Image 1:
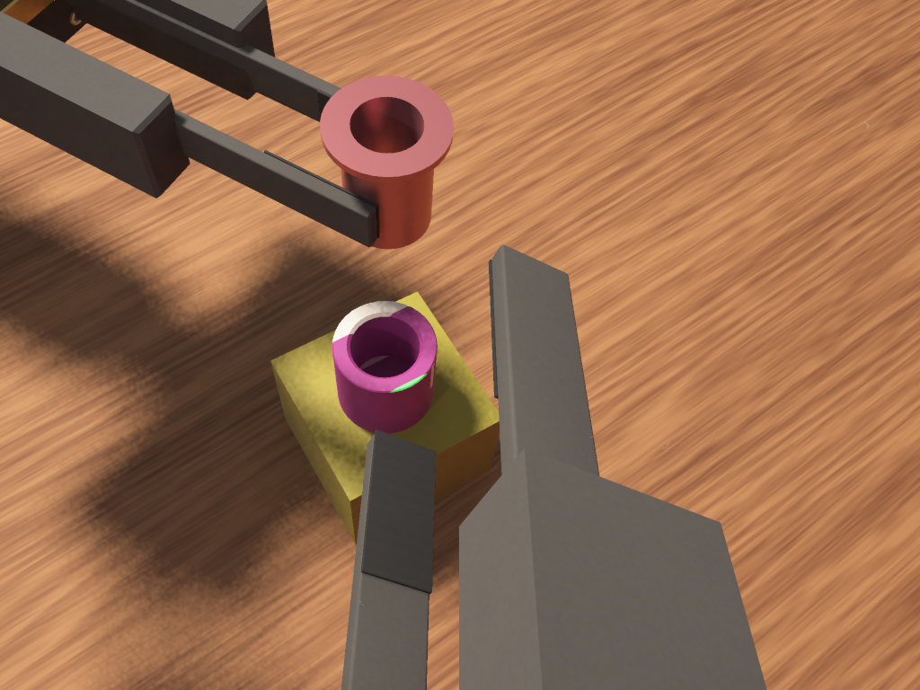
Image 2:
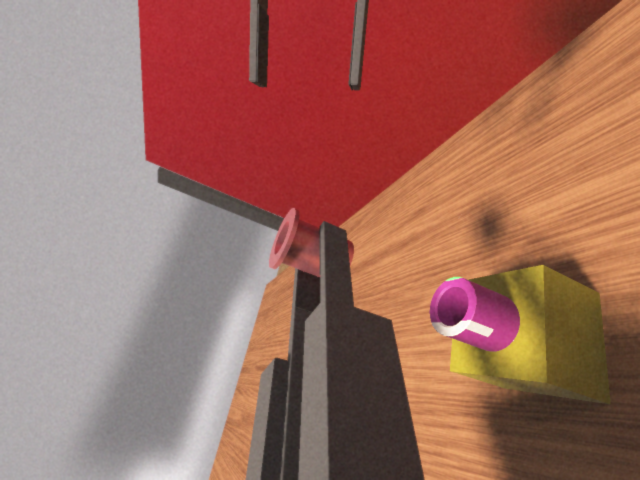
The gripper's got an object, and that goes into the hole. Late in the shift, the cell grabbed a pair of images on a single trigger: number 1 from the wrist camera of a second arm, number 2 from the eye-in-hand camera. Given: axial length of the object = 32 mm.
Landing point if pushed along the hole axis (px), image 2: (449, 304)
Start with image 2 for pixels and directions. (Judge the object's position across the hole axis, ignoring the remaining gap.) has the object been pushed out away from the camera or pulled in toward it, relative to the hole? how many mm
pushed out away from the camera, 1.3 mm
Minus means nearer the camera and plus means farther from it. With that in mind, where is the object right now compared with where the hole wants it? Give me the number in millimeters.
+1.3 mm
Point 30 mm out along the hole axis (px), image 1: (384, 294)
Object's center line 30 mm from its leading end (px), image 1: (387, 131)
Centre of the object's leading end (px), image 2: (342, 261)
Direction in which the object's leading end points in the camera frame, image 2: [0.88, 0.36, 0.30]
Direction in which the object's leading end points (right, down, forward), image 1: [-0.06, 0.48, 0.87]
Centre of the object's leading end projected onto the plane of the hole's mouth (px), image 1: (389, 345)
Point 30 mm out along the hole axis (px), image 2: (406, 288)
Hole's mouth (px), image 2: (450, 305)
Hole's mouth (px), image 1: (385, 344)
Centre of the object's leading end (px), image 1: (388, 213)
